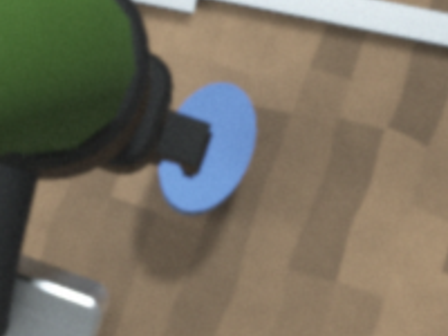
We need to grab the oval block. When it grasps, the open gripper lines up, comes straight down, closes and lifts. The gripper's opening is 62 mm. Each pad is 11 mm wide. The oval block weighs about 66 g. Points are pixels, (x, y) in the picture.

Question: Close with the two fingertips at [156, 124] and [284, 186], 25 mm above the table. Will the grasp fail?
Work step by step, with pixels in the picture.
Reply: Way in: clear.
The fingers overlap it by 18 mm from their tips.
Width at the pads: 37 mm
Once gripped, the pads press on it head-on.
Weight: about 66 g
Center of mass: [206, 150], 1 mm horizontally from the middle of where it's gripped
The pads can hold that.
Answer: No.
